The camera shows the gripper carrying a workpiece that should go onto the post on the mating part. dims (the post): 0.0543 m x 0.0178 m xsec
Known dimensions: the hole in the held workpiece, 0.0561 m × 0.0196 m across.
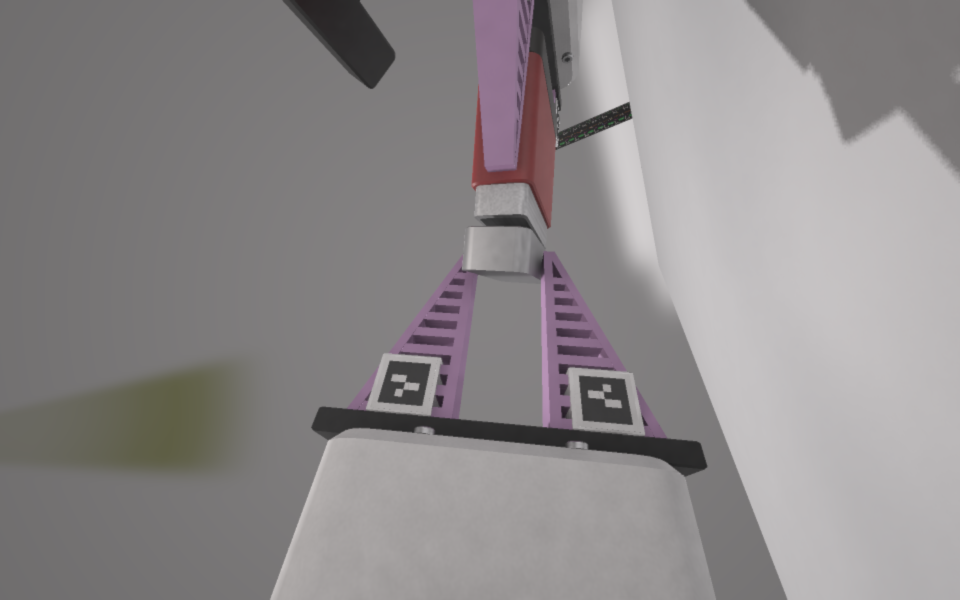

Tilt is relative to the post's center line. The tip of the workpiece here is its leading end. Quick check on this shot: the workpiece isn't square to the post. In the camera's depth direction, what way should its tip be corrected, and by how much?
Away from the camera, 3°
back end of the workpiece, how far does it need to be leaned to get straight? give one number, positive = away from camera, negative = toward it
-3°
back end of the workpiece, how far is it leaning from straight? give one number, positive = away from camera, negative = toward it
+3°
